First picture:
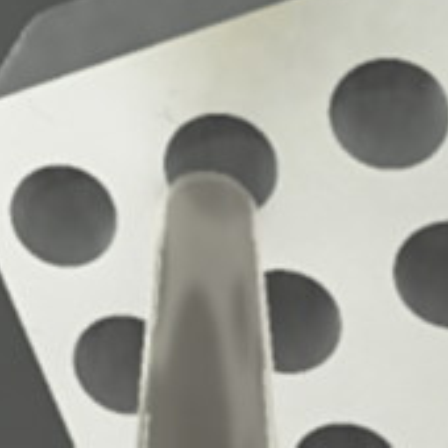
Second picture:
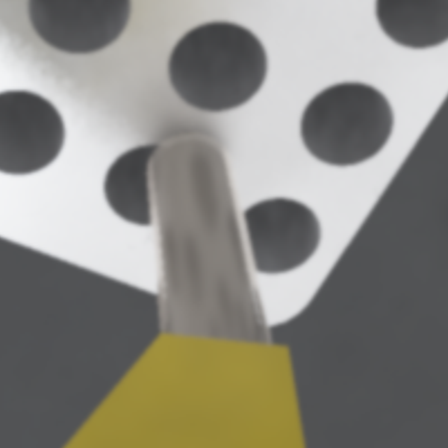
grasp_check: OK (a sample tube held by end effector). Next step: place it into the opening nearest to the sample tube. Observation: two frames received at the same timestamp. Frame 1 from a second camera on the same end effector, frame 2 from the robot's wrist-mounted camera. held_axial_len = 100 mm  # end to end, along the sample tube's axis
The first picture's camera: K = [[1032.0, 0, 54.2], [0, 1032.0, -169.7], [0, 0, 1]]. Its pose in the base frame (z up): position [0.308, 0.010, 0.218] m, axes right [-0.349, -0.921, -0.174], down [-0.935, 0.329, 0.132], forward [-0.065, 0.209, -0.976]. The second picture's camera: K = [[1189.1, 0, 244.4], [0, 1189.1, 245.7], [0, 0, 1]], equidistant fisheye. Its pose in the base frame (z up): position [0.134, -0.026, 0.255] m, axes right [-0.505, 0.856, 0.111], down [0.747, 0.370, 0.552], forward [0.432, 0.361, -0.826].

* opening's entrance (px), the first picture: (220, 167)
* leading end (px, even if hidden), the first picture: (207, 215)
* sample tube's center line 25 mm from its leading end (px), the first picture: (207, 305)
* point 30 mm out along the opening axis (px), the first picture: (216, 265)
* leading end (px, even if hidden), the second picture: (189, 168)
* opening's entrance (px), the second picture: (150, 186)
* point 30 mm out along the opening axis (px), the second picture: (158, 273)
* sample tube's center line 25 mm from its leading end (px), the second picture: (199, 233)
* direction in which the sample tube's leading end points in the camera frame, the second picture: [-0.11, -0.52, 0.85]
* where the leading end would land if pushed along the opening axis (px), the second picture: (189, 167)
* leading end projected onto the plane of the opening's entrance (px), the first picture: (207, 213)
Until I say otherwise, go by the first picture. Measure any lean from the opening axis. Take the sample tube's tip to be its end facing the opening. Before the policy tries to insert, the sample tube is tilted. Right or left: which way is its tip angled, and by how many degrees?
Left, 2 degrees
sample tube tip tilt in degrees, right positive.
-2
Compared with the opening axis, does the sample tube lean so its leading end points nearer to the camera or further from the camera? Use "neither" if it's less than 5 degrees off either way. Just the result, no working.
neither
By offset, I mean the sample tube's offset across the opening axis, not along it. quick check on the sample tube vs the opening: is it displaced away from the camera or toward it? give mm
away from the camera, 8.5 mm
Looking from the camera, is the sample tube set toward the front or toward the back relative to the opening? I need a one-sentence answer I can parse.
It is set toward the back.
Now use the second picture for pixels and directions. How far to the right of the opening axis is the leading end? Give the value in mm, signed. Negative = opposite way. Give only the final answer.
8.0
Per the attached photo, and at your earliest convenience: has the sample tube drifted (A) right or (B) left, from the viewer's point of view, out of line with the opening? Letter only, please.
A
